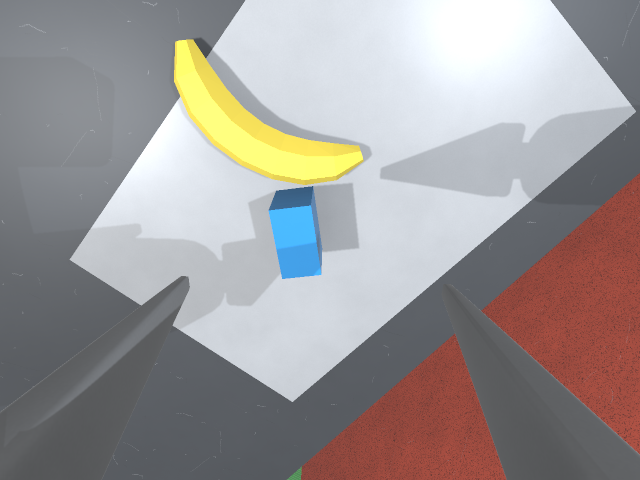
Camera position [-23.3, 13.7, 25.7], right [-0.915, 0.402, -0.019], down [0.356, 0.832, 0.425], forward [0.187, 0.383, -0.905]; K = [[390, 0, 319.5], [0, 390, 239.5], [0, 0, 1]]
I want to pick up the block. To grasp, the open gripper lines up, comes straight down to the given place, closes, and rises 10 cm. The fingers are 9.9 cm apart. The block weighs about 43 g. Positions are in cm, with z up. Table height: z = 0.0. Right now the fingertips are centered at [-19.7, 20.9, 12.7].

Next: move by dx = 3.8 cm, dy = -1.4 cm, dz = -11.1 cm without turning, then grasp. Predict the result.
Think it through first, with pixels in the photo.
Open fingertips: [183, 196] and [334, 200]
Their height above the table: 1.6 cm
Way in: clear.
The fingers overlap it by 2.3 cm from their tips.
They meet a corner or a slope.
That's too steep for friction to hold.
Answer: It slips out as the fingers close.

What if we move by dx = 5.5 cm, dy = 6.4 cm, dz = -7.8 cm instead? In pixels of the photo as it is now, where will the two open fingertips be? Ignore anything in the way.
[208, 324] and [357, 329]

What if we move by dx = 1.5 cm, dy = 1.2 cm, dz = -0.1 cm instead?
[175, 316] and [415, 323]

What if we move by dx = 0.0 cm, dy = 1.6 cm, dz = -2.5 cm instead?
[225, 281] and [438, 287]

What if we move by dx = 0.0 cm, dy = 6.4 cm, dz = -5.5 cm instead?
[277, 318] and [447, 323]

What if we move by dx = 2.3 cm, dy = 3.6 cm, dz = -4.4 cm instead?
[215, 306] and [398, 311]

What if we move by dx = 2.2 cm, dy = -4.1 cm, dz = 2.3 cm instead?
[35, 240] and [356, 249]

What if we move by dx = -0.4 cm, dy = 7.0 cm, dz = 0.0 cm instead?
[277, 399] and [494, 406]

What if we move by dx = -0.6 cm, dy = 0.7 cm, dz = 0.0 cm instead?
[212, 290] and [463, 297]
